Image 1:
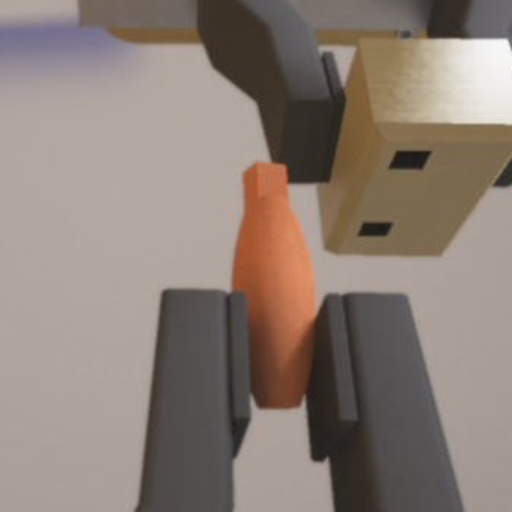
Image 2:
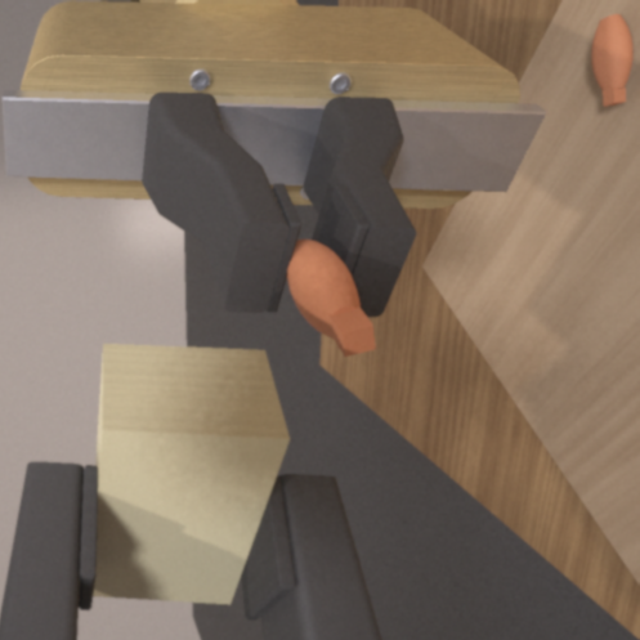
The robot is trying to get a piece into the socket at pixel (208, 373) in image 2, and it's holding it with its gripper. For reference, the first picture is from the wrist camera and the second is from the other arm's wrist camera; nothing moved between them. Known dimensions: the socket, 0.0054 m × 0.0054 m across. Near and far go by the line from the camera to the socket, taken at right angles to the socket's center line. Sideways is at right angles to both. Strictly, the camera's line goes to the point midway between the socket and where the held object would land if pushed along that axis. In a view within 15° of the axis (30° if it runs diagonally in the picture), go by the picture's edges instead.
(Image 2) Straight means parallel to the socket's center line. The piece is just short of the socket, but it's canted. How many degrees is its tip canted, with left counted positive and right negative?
-5°

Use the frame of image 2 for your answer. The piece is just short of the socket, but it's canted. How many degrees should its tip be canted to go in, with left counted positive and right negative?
+5°

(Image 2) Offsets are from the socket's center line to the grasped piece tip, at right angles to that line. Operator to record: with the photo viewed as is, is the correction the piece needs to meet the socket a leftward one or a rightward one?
Leftward

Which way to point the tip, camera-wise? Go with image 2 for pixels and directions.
Away from the camera.
